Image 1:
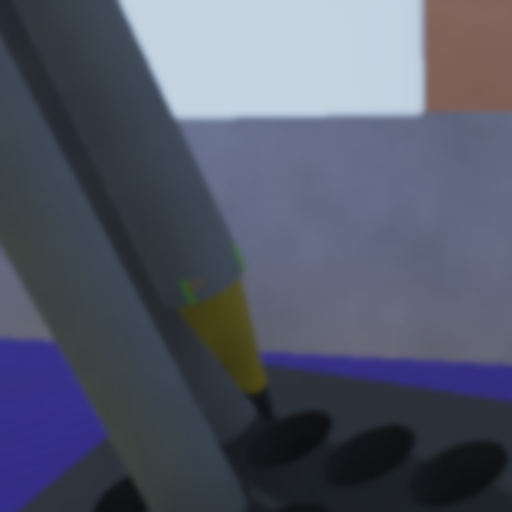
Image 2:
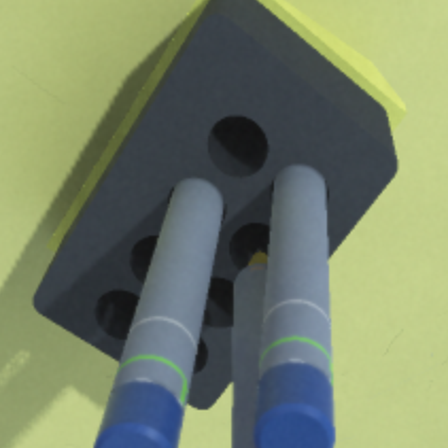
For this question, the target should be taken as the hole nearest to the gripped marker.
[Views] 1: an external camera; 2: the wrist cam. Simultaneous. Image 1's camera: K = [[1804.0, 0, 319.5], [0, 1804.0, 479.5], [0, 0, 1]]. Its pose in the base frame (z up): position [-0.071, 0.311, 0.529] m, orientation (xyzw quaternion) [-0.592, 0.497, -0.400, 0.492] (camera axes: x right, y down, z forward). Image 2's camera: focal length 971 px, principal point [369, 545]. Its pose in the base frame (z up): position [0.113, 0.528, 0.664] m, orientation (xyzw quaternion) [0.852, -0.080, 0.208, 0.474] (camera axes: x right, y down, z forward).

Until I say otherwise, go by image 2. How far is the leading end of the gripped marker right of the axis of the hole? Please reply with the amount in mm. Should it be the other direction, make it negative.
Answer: 0.5

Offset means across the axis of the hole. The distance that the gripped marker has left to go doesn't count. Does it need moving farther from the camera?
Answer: Yes.

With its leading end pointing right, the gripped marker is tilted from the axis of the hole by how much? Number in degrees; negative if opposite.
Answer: -3

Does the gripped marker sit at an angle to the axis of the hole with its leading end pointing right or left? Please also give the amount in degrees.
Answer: 3° left
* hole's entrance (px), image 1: [288, 439]
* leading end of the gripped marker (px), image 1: [270, 420]
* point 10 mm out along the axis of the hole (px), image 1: [260, 382]
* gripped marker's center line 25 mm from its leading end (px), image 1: [197, 269]
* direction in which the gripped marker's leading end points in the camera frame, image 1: [0.39, 0.81, 0.43]
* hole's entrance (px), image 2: [257, 250]
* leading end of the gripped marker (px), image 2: [259, 250]
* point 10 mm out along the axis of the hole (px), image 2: [255, 267]
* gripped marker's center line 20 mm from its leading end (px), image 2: [261, 284]
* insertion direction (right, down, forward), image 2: [-0.05, -0.63, 0.78]
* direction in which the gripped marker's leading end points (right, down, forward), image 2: [-0.10, -0.63, 0.77]
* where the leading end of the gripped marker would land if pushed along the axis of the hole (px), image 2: [260, 244]
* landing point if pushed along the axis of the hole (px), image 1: [280, 438]

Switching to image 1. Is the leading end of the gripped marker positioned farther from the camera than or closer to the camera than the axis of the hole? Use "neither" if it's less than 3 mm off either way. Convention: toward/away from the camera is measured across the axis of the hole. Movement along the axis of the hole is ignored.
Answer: neither

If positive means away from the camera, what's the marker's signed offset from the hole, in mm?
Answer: +1.3 mm
